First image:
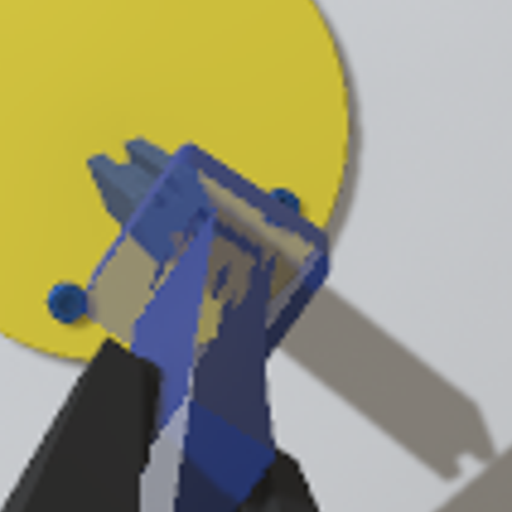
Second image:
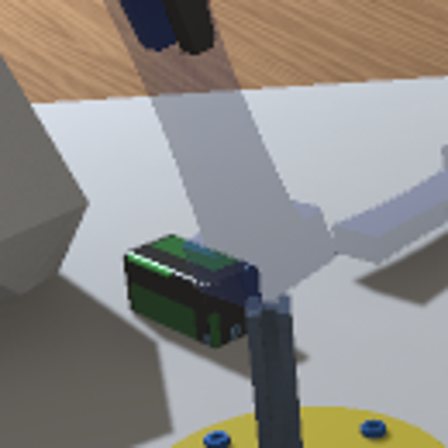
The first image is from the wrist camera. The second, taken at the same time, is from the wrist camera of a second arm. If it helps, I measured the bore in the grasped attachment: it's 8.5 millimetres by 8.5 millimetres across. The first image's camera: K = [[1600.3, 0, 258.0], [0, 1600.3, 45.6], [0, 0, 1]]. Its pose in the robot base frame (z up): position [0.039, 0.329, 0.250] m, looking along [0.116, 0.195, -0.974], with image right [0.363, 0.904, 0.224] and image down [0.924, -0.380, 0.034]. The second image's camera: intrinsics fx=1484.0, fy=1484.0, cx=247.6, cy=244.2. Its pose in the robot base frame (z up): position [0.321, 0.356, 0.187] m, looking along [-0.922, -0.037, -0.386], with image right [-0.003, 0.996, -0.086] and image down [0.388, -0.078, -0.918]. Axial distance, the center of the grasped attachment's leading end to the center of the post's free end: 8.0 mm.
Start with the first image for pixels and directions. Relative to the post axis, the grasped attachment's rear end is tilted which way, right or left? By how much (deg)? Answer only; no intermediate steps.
left, 13.7°
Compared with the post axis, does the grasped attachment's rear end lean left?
yes
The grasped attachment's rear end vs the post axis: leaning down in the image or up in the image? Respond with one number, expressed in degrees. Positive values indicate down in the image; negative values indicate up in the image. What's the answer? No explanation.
7.3
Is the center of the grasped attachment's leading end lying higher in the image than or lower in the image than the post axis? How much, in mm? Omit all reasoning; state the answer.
lower, 3.5 mm
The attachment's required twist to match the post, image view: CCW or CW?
CW
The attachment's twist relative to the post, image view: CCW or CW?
CCW
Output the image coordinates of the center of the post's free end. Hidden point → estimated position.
(177,217)
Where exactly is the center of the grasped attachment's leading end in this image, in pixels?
(210,258)
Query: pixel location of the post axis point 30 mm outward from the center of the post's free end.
(232,260)
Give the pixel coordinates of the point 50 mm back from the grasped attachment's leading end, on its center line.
(181,445)
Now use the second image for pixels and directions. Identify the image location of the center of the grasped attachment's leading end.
(268,273)
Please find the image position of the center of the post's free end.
(268,305)
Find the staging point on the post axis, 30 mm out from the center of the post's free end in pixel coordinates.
(254,150)
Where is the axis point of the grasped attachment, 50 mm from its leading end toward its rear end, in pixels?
(164,18)
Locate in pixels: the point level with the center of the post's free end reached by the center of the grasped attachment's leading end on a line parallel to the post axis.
(272,314)
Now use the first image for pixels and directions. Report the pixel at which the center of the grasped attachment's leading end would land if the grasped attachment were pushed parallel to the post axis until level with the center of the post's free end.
(196,247)
